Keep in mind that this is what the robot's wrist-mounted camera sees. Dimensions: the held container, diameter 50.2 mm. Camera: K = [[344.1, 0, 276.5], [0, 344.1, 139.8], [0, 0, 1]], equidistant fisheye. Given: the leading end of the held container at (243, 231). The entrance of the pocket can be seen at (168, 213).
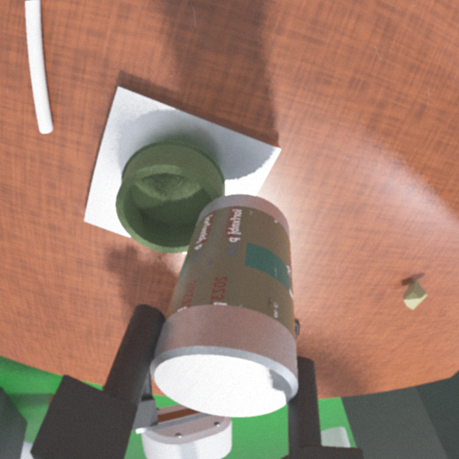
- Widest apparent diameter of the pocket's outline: 93 px
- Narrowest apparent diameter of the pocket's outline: 73 px
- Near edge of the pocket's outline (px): (167, 173)
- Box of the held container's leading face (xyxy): [201, 195, 285, 262]
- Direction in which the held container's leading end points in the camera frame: [0.00, -0.35, 0.93]
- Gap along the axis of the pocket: 10.7 mm
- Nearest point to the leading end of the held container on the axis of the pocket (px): (166, 225)
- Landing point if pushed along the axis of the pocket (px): (241, 219)
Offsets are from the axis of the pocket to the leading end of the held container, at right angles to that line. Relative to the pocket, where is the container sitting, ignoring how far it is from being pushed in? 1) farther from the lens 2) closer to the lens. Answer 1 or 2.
1
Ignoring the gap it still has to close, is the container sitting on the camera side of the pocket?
No
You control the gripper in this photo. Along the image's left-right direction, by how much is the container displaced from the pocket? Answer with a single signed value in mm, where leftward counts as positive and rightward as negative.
-41.1 mm
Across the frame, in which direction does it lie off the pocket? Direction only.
right
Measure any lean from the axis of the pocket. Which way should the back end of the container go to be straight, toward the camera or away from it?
Away from the camera, by 4°.
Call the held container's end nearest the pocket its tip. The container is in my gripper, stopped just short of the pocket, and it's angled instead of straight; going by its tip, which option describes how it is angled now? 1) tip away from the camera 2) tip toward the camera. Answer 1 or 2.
1
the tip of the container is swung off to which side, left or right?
right
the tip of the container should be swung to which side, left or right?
left
